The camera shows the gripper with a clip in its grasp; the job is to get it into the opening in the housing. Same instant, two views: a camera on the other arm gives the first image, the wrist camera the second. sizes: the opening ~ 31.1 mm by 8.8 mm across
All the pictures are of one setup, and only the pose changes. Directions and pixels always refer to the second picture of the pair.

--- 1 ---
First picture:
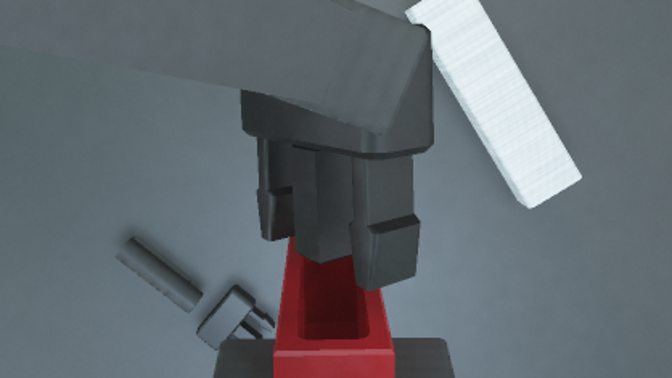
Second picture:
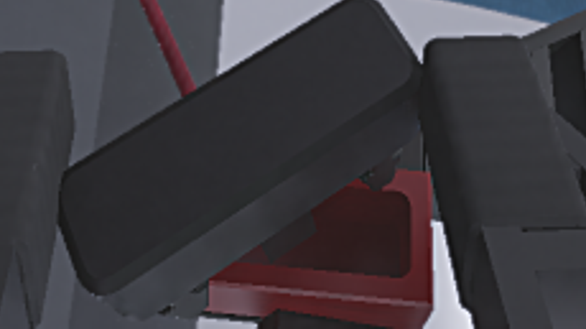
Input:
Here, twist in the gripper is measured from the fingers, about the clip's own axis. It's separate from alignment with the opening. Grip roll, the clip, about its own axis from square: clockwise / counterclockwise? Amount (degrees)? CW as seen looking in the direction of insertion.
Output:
Counterclockwise, 27°
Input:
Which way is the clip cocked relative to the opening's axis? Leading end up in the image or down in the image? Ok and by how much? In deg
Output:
Up, 1°
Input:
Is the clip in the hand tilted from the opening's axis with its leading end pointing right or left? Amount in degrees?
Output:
Right, 5°

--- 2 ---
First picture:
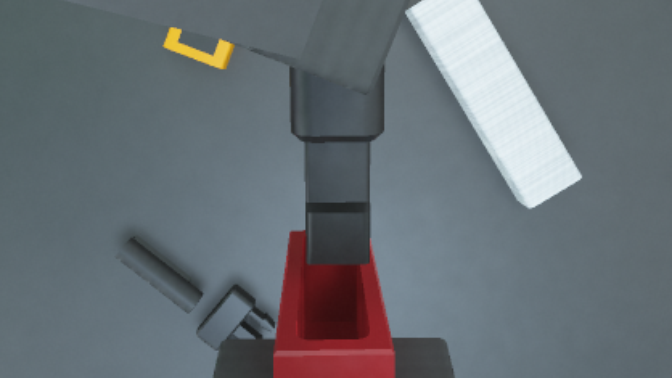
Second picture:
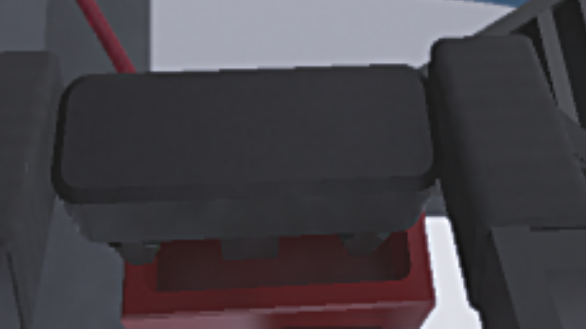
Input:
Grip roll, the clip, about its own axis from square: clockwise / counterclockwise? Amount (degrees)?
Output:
0°
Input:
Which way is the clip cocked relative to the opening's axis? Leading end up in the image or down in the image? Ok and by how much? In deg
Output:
0°
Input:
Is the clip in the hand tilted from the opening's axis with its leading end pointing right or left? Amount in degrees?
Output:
Left, 1°

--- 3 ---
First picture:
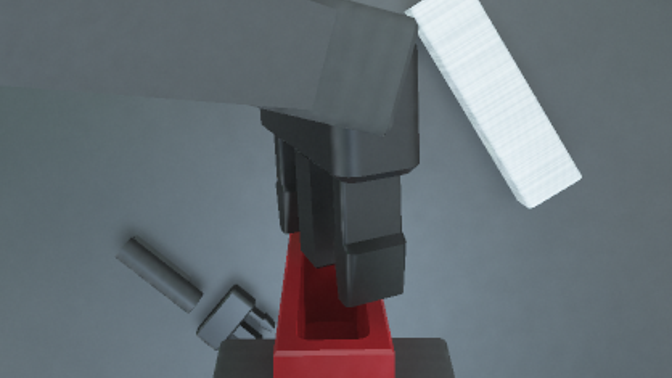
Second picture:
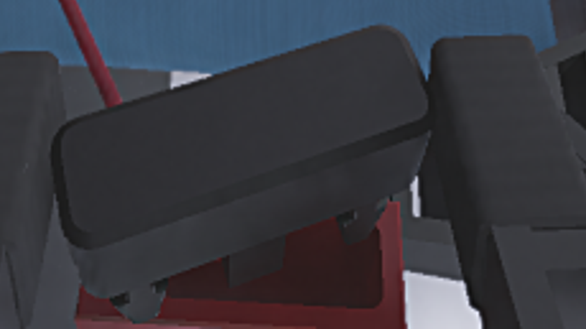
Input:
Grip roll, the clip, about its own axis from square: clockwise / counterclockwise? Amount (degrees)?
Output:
Counterclockwise, 16°
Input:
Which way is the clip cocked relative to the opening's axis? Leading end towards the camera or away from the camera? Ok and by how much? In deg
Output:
Away, 2°
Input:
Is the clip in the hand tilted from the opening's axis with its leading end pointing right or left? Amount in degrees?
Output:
Left, 1°

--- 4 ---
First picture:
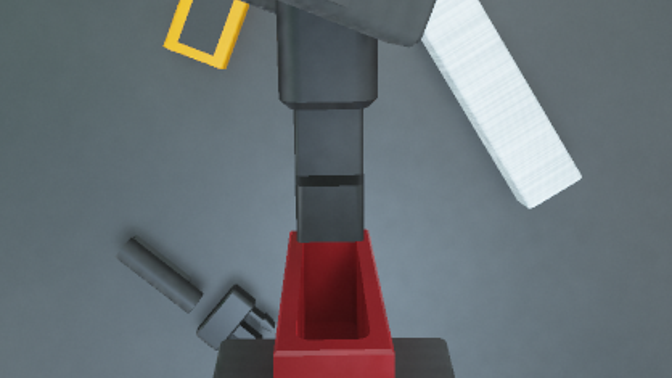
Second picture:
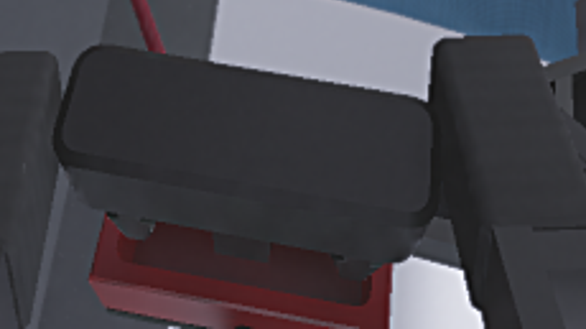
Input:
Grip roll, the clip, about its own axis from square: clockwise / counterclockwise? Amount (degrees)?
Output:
Clockwise, 11°
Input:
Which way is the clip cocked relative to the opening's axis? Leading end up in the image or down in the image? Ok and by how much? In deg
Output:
0°
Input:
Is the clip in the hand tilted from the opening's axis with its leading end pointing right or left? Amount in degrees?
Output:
0°

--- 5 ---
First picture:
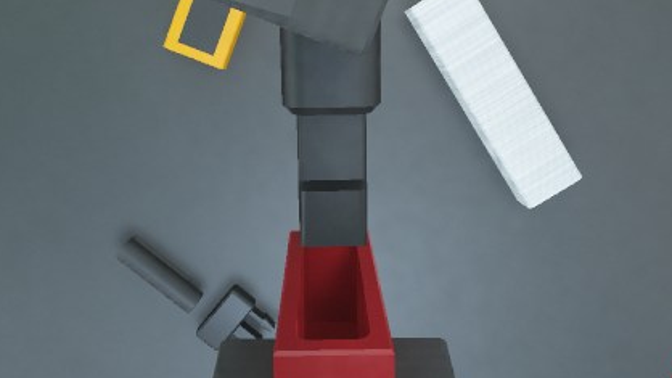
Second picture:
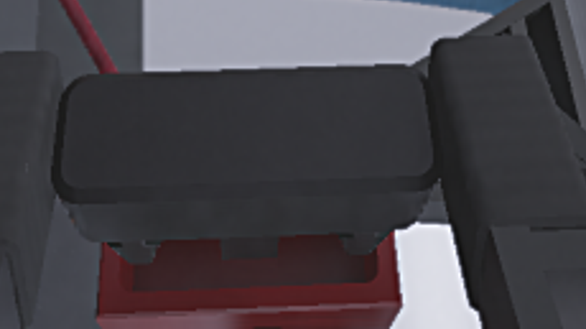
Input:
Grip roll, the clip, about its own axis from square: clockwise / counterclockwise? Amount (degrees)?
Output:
0°
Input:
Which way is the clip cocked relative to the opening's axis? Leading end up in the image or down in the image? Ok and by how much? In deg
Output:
0°
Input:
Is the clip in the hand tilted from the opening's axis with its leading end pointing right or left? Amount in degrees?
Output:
0°
